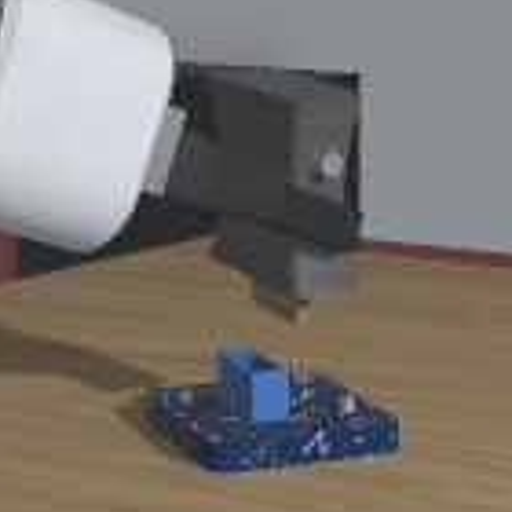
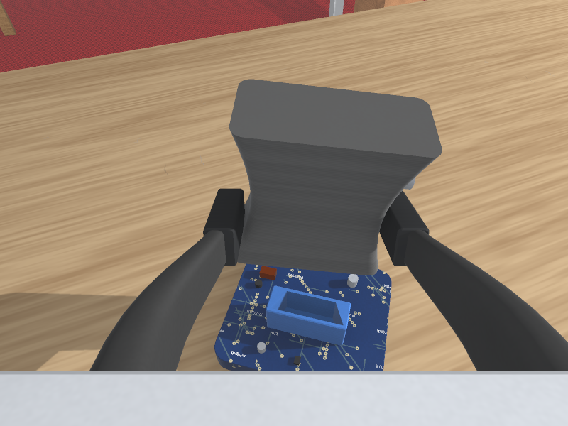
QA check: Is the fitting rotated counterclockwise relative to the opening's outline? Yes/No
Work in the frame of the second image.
Yes
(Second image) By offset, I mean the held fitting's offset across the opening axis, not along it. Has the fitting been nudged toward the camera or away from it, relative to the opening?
Away from it
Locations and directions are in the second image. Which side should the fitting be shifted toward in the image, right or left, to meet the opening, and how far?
Right, 4.2 mm
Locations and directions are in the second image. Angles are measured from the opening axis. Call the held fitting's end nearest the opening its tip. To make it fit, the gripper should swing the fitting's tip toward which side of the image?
Right
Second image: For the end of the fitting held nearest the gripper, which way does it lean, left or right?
right
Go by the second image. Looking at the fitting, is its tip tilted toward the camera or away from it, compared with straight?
away
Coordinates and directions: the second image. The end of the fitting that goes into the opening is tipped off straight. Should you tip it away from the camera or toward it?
toward
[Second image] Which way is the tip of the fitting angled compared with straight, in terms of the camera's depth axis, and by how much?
Away from the camera, 3°
